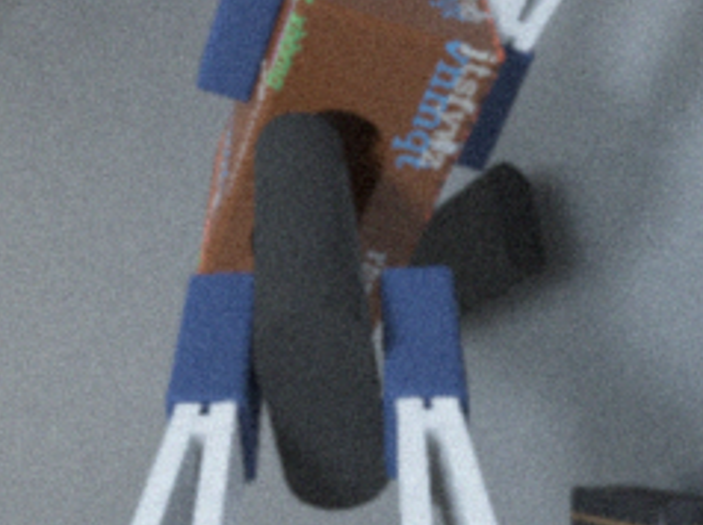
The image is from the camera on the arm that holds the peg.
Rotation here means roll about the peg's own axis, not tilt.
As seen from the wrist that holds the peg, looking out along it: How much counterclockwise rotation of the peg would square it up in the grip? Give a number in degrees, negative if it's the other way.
-7.1
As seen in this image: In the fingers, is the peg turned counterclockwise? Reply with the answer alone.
Yes
